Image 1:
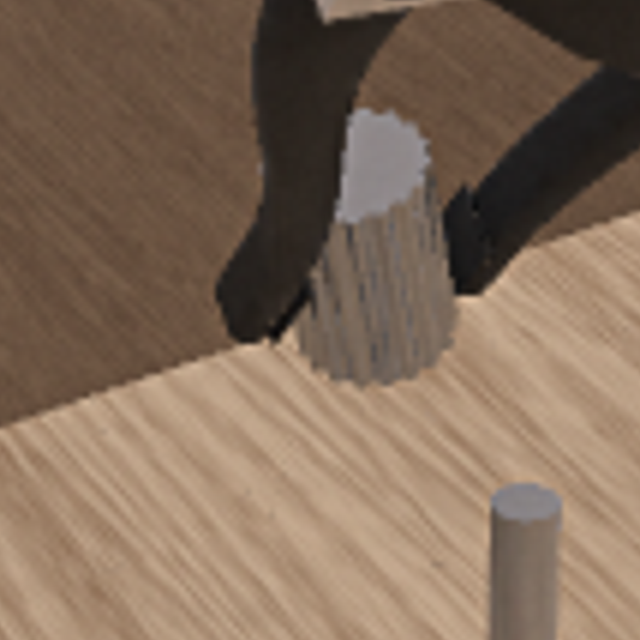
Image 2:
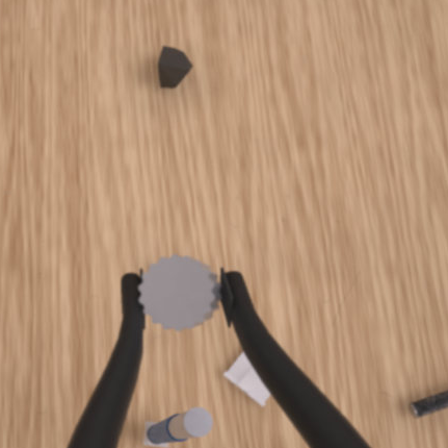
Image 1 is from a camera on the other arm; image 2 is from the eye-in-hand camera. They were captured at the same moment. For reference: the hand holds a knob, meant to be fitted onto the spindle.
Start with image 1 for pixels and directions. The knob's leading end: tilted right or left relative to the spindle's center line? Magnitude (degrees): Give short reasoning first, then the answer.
Leading end at x=378, y=329
20 mm back along its center line: x=350, y=187
If it were straight, that would be at x=376, y=154
The difference has a component of 24.6 px left
At about 9.93 px/mm, that's 24.6 / 9.93 = 2.5 mm
Its tail end leans asin(2.5 / 20) = 7° that way, so its leading end points right
So: 7° right

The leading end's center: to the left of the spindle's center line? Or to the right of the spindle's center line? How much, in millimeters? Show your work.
Leading end at x=378, y=329, spindle at x=525, y=501
Gap along the axis ≈ 3.9 mm
Pushed straight on, it lands at x=378, y=362
Its miss has a component of 147.4 px left
Scale that way ≈ 9.75 px/mm
Offset = 147.4 / 9.75 = 15.1 mm
So: 15.1 mm left

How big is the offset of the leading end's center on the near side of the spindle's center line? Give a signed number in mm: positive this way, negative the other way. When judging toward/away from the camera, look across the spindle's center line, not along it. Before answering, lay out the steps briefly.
Leading end at x=378, y=329, spindle at x=525, y=501
Gap along the axis ≈ 3.9 mm
Pushed straight on, it lands at x=378, y=362
Its miss has a component of 138.1 px to the far side
Scale that way ≈ 4.96 px/mm
Offset = 138.1 / 4.96 = 27.8 mm
So: -27.8

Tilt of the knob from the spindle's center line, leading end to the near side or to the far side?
Far side
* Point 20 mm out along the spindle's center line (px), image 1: x=529, y=320
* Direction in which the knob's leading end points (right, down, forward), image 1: [0.06, 0.63, 0.77]
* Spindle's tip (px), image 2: x=198, y=422
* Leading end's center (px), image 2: x=188, y=292
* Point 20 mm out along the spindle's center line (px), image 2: x=209, y=418
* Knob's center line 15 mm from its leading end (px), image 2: x=180, y=292
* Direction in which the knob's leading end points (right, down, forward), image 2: [0.24, 0.08, 0.97]
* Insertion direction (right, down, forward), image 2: [0.01, 0.29, 0.96]
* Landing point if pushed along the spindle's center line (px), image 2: x=187, y=295
